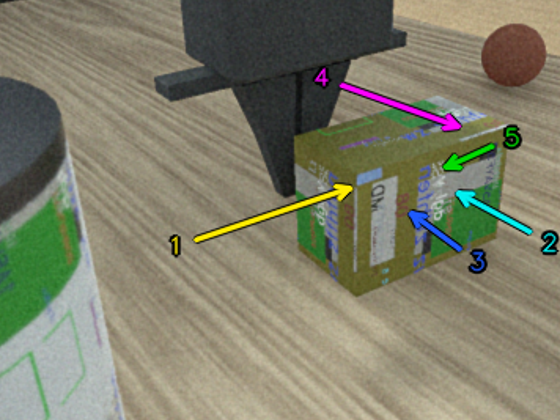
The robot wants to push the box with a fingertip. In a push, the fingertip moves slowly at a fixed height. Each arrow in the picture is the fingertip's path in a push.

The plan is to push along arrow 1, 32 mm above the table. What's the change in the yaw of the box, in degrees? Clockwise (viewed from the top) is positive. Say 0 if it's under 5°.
0
